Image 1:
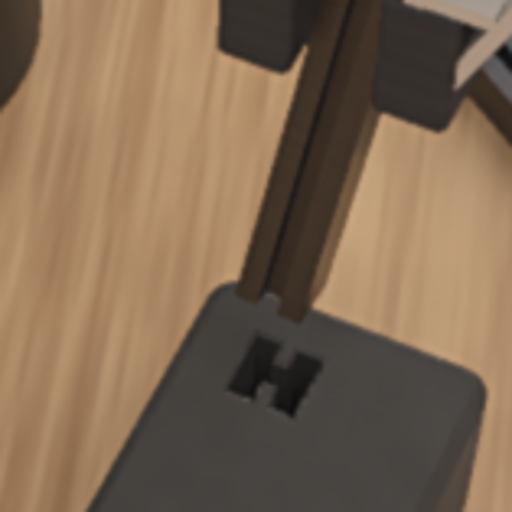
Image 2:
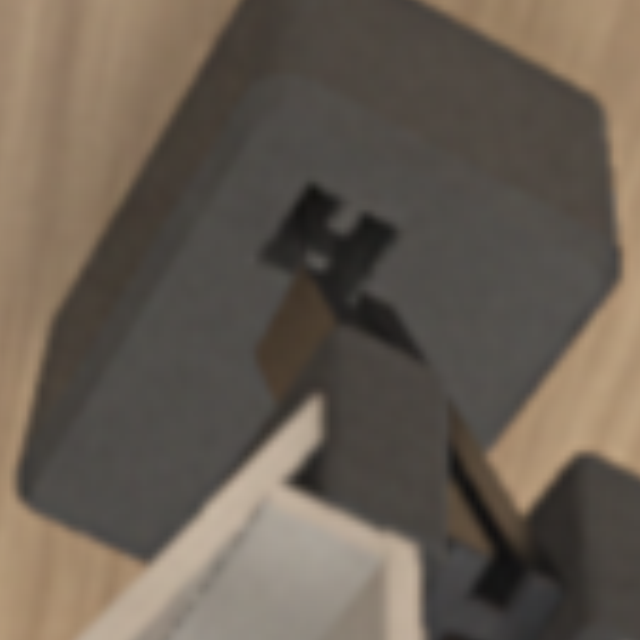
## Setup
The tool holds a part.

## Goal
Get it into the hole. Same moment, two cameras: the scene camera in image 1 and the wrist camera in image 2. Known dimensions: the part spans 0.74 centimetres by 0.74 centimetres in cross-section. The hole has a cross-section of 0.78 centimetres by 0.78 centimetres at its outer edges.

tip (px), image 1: x=279, y=292
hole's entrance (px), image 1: x=274, y=373
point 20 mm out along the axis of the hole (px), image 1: x=282, y=266
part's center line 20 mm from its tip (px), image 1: x=326, y=139
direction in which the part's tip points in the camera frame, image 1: [-0.18, 0.75, 0.64]
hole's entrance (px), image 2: x=327, y=246
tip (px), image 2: x=322, y=327
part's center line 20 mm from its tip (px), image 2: x=377, y=433
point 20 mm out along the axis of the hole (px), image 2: x=315, y=403
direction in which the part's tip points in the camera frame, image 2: [-0.17, -0.40, 0.90]
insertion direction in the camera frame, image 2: [0.04, -0.62, 0.78]
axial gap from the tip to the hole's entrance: 13.1 mm
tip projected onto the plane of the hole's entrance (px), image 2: x=329, y=229
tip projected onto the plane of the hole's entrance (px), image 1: x=274, y=361
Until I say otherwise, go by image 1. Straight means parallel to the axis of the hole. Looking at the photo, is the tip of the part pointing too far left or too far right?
It's pointing too far left.
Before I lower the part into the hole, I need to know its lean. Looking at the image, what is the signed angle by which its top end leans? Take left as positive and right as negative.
-10°
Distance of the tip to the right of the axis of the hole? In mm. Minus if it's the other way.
-0.1
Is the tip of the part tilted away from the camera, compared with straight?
No
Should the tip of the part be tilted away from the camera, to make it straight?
Yes
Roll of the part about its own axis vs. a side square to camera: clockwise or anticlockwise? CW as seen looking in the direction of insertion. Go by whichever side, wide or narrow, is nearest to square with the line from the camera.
clockwise
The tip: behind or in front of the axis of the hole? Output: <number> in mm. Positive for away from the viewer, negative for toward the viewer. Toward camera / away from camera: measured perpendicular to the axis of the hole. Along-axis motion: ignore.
1.5
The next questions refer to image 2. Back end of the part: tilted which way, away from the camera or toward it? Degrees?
Toward the camera, 15°
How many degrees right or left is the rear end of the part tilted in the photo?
11° right.
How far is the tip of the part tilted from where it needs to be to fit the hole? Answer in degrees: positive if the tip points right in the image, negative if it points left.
-11°
